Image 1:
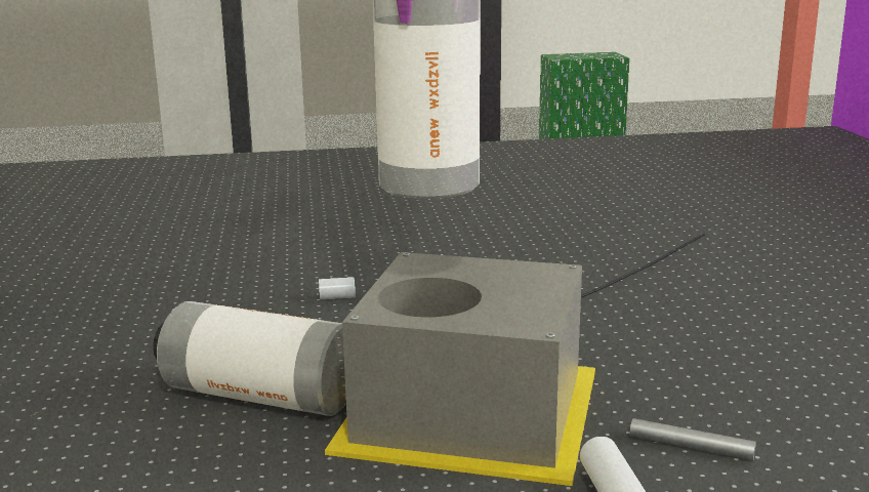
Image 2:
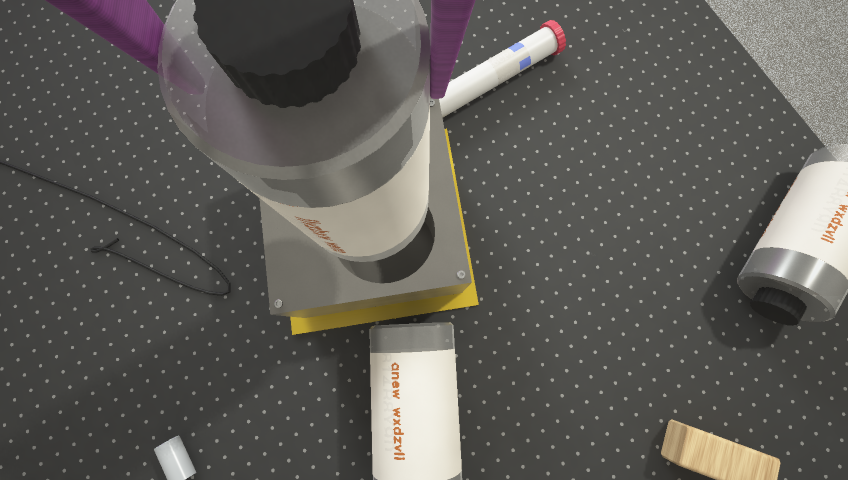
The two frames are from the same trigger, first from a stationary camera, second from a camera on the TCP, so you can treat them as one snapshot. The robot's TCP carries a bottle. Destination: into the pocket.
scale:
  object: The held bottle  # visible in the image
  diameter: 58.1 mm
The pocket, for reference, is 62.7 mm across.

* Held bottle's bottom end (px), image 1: (429, 185)
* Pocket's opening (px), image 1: (429, 296)
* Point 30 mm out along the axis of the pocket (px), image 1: (428, 249)
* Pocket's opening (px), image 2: (383, 231)
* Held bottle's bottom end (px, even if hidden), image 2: (365, 200)
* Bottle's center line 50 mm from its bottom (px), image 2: (346, 160)
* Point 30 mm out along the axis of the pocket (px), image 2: (378, 220)
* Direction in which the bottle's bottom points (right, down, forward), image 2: [0.01, 0.19, 0.98]
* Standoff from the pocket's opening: 68.6 mm
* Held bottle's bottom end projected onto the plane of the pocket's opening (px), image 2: (380, 231)
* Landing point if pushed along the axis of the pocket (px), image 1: (430, 295)

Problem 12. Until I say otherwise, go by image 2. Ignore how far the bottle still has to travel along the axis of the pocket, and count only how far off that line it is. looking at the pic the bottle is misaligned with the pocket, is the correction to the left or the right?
to the right

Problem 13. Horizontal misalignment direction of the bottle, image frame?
left

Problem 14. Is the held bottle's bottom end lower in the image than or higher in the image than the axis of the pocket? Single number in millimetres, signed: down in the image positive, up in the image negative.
-0.1
